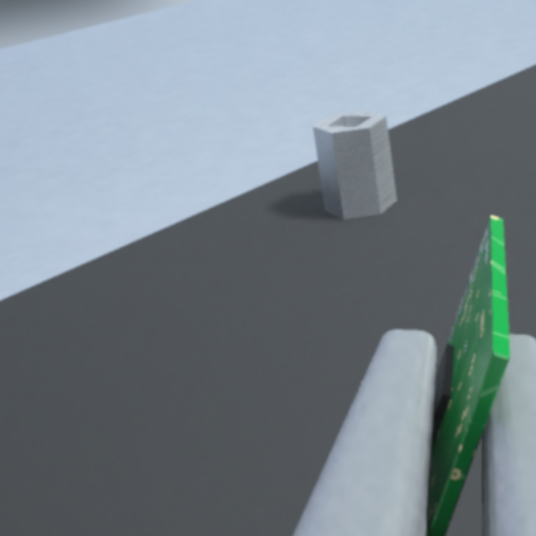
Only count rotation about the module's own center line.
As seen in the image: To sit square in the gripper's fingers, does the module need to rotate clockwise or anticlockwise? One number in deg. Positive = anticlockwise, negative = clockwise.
+16

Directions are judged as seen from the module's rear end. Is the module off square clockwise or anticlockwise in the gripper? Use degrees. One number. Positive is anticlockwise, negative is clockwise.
-16

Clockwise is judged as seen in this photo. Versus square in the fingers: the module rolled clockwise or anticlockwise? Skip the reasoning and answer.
Clockwise
